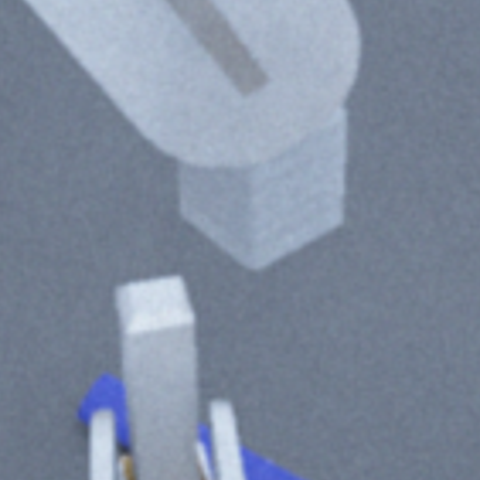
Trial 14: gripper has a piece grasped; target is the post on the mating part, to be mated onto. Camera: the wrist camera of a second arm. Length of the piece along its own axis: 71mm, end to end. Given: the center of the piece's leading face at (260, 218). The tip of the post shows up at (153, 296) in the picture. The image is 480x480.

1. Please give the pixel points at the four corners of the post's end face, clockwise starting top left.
(127, 285), (171, 278), (180, 308), (135, 315)
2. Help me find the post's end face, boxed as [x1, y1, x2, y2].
[127, 278, 180, 315]
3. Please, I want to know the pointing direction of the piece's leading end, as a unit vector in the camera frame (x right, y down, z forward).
[0.04, 0.83, 0.56]
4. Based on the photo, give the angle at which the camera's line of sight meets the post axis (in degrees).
48 degrees
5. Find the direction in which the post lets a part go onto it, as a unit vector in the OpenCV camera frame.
[0.04, 0.83, 0.56]
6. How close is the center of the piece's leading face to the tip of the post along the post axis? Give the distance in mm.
9 mm
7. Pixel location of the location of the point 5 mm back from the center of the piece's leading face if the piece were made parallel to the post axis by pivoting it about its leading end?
(260, 181)
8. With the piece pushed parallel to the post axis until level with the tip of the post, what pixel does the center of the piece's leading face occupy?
(260, 278)
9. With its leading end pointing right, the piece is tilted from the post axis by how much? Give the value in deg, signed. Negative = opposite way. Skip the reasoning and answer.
0
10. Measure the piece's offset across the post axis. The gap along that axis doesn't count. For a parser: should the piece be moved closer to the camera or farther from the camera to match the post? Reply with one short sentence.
It should be moved closer to the camera.
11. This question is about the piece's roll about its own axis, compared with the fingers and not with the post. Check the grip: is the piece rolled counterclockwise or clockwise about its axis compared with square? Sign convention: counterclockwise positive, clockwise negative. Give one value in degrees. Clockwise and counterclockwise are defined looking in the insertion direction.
26
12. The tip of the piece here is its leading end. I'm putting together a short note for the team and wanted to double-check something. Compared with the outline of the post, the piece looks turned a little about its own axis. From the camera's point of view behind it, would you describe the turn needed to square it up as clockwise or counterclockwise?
Clockwise
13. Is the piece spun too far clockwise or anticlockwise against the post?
anticlockwise
